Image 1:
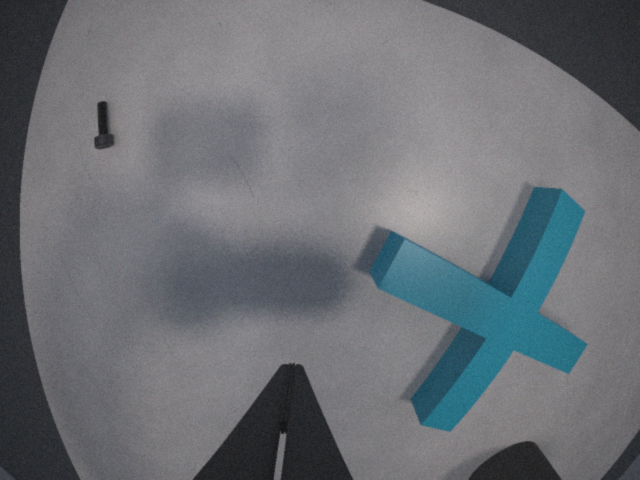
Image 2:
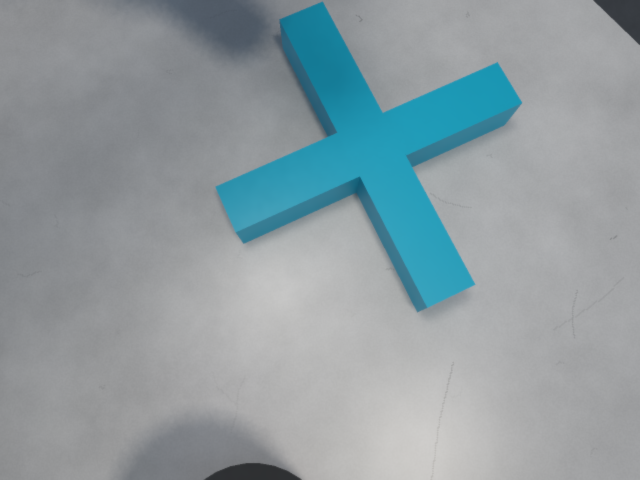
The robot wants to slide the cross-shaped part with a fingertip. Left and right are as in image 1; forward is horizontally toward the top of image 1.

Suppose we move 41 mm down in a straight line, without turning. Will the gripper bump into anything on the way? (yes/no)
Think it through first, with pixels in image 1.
Path of the gripper's tip: (292, 369) to (299, 318)
Height above the table: 54 mm to 13 mm
Nothing is in the way.
Answer: no
